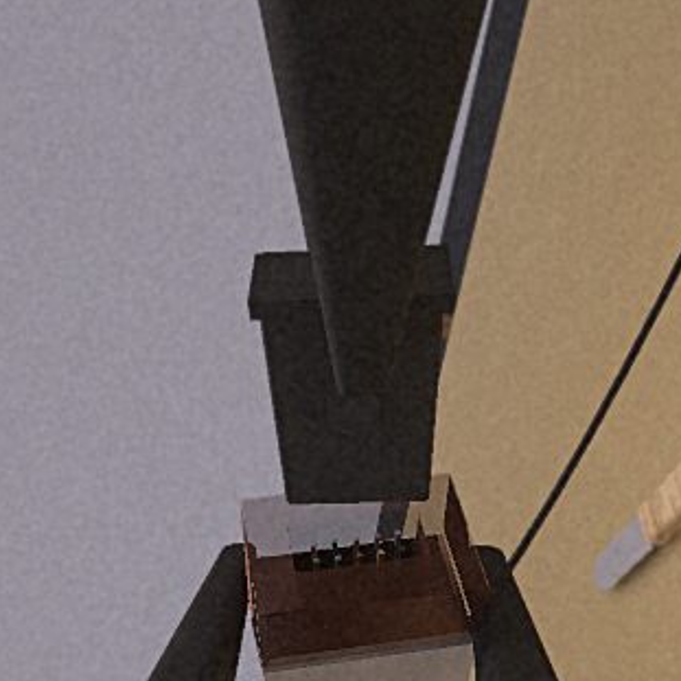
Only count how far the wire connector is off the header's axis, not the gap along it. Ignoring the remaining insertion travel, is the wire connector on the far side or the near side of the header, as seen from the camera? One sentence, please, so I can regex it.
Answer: It is on the far side.

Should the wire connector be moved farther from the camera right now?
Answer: No

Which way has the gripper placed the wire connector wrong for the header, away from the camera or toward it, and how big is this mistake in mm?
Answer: Away from the camera, 2.2 mm.

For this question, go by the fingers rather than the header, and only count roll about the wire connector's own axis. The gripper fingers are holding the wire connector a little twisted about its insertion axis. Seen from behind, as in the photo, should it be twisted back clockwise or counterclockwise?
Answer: Counterclockwise

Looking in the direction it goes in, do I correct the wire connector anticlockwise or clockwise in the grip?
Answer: anticlockwise

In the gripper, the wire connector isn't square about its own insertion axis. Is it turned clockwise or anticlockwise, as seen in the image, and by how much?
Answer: clockwise, 9.2°

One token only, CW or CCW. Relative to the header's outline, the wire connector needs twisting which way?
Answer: CCW

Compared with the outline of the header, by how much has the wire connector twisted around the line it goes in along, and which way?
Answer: Clockwise, 9.3°.
